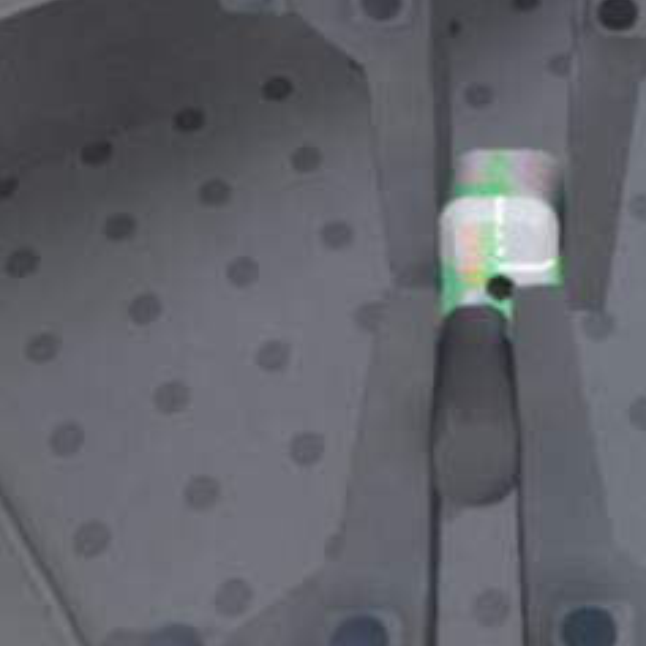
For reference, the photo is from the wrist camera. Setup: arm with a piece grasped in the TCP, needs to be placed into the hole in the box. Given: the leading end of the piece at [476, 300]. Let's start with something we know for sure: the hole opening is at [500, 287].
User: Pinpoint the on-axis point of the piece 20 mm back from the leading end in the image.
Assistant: [476, 363]
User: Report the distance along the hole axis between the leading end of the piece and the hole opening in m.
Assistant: 0.0028 m
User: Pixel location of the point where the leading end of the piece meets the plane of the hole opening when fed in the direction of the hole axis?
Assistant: [478, 289]
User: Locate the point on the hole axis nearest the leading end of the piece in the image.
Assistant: [498, 298]
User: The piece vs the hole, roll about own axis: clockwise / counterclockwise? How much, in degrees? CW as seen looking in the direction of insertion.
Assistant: counterclockwise, 1 degree
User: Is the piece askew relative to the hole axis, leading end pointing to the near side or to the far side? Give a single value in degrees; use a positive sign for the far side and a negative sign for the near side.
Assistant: +12
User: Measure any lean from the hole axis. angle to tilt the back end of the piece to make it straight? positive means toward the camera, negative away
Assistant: -12°
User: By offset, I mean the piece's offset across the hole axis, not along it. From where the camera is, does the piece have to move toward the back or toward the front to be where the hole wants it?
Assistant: front
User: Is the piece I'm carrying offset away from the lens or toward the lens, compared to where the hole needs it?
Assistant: It's offset away from the lens.
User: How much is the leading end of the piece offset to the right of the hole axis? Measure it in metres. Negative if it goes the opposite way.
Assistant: -0.0028
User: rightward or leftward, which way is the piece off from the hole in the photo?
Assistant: leftward
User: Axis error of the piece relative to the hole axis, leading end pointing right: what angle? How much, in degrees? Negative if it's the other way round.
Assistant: -4
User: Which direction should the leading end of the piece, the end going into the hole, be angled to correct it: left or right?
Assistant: right
